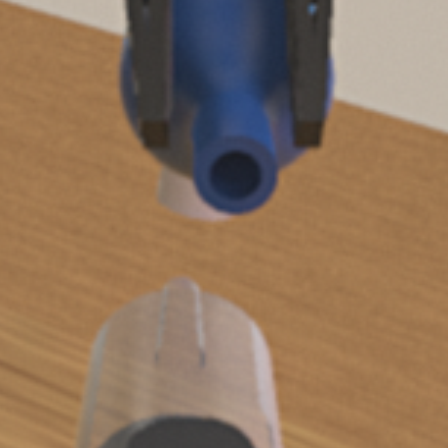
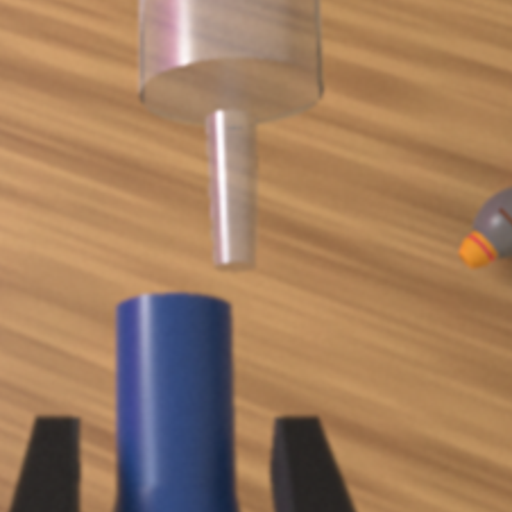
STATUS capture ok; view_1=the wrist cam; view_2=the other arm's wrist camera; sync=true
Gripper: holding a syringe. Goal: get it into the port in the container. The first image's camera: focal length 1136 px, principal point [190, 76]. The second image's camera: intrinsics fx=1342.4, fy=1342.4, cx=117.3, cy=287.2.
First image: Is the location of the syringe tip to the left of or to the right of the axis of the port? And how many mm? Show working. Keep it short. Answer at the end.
Tip at [181, 292], port at [235, 175]
Gap along the axis ≈ 8.4 mm
Pushed straight in, it lands at [181, 263]
Its miss has a component of 57.1 px left
Scale that way ≈ 7.29 px/mm
Offset = 57.1 / 7.29 = 7.8 mm
Answer: Left, 7.8 mm

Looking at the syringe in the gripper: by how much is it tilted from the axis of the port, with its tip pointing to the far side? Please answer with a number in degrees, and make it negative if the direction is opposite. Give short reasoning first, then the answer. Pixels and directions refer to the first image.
If it were straight, the syringe would be seen about 28° from end-on
It's seen about 26° from end-on
Its rear end leans 28 - 26 = 2° to the near side, so its tip points to the far side
Answer: 2

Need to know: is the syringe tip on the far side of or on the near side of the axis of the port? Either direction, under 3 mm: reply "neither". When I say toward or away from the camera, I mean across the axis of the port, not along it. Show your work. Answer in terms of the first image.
The first image: tip at [181, 292], port at [235, 175]
The second image: tip at [235, 267], port at [174, 308]
Let g be the gap along the axis, d the offset away from the first image's camera, and s the offset to the right in the first image
s ≈ -7.8 mm
In the first image it looks 14.6 mm out along the axis: 0.39 g + 0.92 d + 0.06 s = 14.6
In the second image it looks 4.5 mm out along the axis: 0.96 g - 0.27 d + 0.02 s = 4.5
Solving: g = 8.4 mm, d = 12.8 mm
Answer: Far side
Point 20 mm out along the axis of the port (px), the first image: [242, 241]
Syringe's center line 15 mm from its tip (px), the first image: [180, 349]
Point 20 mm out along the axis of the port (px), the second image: [171, 122]
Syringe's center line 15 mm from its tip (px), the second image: [232, 139]
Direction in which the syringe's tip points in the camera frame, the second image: [0.00, 0.97, -0.24]
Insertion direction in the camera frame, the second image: [0.00, 0.96, -0.28]
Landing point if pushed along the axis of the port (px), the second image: [237, 340]

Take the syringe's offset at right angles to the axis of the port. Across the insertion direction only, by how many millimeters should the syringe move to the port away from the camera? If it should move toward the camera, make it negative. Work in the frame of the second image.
-13.5 mm
